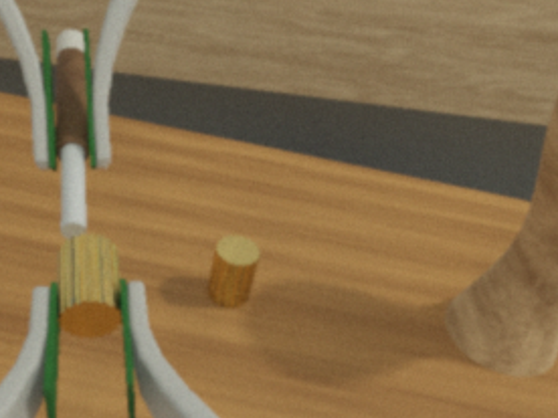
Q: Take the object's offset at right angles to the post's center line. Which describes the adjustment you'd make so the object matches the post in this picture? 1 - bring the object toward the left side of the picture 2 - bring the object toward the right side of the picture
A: 1
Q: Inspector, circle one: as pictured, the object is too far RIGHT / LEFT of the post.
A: Right
